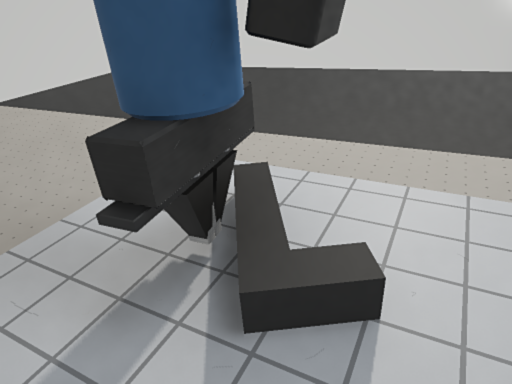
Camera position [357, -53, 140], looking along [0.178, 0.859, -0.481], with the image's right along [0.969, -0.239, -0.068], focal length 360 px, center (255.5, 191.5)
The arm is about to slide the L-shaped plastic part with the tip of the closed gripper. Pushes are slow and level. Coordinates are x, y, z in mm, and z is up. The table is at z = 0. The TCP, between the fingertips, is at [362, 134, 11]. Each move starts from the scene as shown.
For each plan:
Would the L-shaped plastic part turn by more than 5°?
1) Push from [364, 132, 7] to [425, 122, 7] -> Yes
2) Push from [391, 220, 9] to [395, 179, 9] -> No
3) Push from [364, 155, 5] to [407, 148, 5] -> Yes
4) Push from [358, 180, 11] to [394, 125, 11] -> Yes
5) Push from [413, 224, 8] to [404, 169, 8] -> No
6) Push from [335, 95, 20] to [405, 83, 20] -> Yes
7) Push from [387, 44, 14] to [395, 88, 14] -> No
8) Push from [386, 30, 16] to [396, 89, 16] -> No
